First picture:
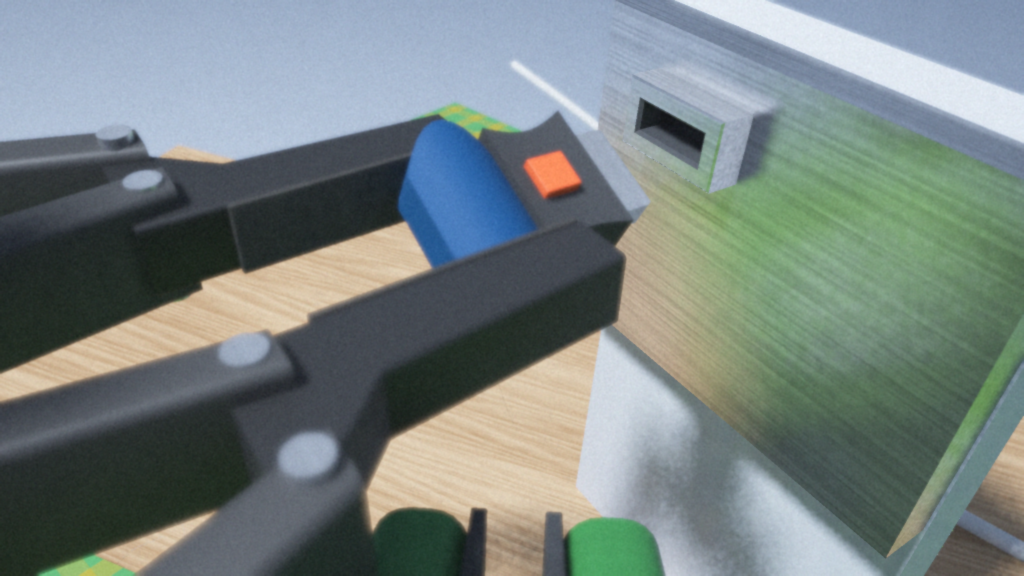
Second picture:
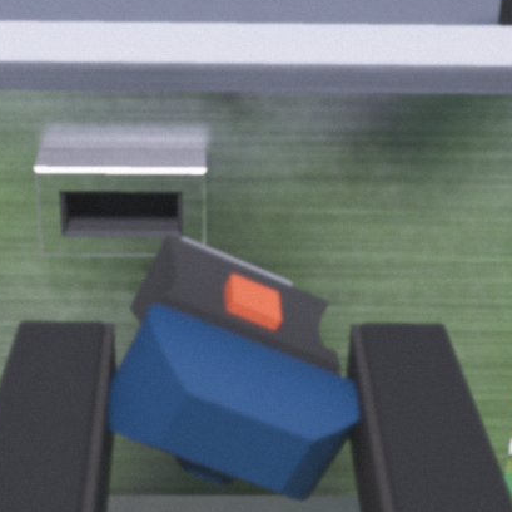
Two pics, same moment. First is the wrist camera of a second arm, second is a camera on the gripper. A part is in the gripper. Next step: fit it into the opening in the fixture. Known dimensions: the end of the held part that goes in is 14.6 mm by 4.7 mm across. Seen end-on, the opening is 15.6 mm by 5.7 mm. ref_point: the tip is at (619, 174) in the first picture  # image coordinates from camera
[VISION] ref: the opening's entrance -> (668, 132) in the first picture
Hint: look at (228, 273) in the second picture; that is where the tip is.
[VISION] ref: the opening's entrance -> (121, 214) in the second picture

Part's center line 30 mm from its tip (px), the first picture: (446, 226)
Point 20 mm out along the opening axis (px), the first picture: (581, 156)
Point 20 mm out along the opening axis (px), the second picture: (112, 286)
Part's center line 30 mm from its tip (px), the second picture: (234, 424)
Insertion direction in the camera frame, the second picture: [-0.01, -0.54, 0.84]
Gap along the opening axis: 25 mm
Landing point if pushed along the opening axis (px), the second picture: (225, 184)
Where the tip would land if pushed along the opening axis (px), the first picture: (733, 141)
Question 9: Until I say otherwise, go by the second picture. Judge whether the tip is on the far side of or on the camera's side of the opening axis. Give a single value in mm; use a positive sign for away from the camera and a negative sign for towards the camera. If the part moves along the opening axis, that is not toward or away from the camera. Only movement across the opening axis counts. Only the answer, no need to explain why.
-5
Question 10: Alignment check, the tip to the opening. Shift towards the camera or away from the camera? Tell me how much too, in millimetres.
Away, 5 mm
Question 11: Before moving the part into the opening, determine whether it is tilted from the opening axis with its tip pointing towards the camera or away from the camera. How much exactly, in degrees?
0°
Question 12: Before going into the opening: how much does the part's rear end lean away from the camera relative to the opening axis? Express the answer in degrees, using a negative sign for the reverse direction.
0
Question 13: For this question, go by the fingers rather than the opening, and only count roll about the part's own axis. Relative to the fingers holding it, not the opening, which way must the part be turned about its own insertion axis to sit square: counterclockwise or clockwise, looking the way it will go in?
Counterclockwise
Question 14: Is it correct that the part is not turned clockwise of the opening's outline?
No
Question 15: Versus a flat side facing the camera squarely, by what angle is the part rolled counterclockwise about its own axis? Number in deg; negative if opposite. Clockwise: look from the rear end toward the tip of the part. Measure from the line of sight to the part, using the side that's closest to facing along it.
-28
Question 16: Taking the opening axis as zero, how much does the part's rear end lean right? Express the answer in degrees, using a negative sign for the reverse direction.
0
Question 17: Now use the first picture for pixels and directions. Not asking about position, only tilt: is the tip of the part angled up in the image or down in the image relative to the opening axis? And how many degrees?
0°
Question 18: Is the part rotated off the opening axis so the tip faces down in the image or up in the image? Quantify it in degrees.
0°
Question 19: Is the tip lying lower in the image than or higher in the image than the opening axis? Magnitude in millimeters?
Lower, 4 mm
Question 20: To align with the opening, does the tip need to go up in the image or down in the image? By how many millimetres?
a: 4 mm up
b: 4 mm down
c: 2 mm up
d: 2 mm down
a
